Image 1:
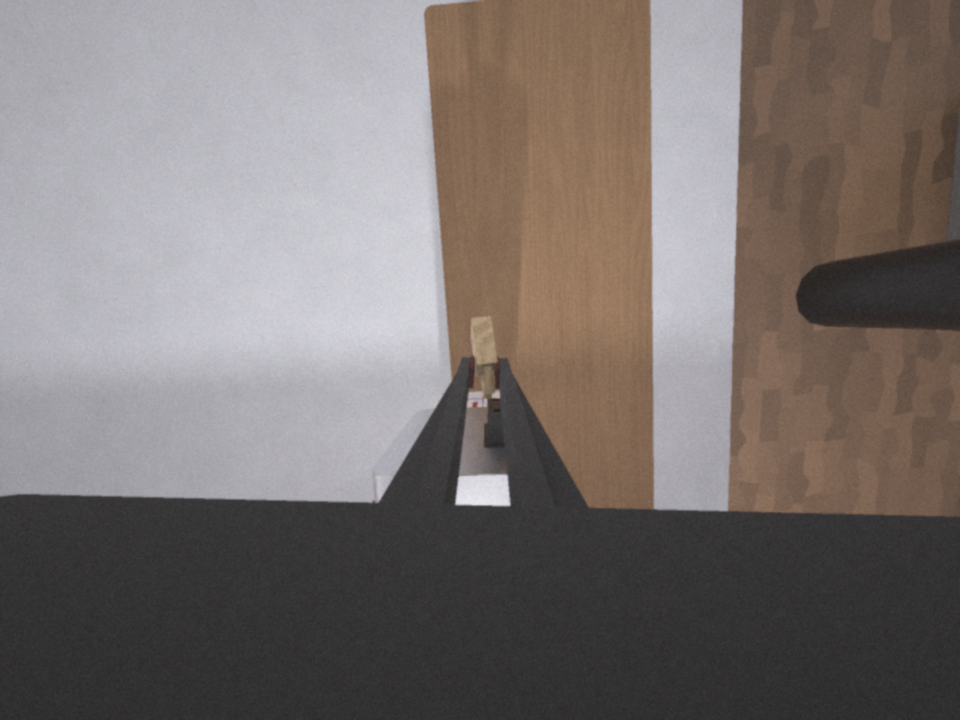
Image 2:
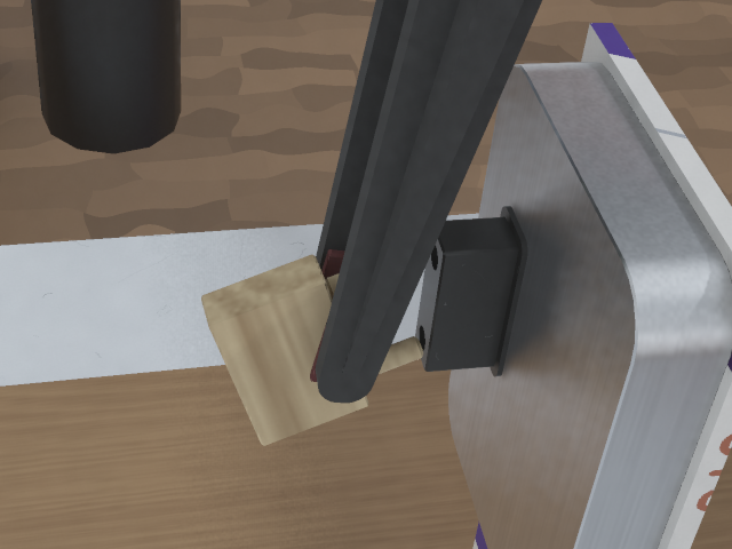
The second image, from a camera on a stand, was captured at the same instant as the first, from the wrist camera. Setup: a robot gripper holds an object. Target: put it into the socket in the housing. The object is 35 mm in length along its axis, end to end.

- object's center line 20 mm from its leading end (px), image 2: (308, 344)
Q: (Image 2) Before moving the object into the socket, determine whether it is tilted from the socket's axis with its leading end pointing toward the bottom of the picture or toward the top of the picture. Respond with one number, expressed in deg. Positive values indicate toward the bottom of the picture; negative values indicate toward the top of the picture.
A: -16.7
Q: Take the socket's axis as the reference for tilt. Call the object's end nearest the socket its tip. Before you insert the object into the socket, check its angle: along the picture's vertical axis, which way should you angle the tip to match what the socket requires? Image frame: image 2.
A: Down
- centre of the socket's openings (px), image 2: (428, 298)
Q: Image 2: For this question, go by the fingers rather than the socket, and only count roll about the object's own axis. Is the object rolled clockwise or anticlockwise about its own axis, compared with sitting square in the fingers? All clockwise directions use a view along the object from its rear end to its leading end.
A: anticlockwise
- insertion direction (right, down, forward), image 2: [0.98, -0.06, 0.19]
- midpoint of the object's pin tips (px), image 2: (408, 306)
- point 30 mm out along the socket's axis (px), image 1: (494, 343)
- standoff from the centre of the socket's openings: 4.8 mm
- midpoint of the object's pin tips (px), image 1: (489, 396)
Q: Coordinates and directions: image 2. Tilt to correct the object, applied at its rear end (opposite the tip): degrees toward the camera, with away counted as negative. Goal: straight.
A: 8.2°
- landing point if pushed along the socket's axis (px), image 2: (433, 304)
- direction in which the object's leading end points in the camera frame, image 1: [0.13, 0.97, -0.20]
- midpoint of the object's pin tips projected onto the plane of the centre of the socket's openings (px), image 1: (489, 405)
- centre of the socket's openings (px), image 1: (496, 404)
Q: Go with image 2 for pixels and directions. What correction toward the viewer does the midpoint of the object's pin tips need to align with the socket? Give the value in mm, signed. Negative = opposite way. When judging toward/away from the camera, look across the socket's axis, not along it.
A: -3.8
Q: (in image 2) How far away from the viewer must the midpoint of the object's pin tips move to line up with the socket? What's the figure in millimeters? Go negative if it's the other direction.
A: 3.8
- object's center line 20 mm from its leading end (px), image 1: (483, 356)
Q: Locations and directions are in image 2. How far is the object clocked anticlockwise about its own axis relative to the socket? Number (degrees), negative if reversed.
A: 4.6
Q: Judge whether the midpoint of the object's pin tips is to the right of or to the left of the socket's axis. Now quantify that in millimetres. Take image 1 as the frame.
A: 3.6 mm left
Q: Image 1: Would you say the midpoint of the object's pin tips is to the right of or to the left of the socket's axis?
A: left
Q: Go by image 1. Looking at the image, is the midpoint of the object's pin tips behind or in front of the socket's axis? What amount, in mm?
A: 1.7 mm in front
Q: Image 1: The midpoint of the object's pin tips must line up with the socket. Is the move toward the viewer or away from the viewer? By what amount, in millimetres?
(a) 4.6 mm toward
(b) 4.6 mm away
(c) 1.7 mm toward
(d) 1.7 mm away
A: d
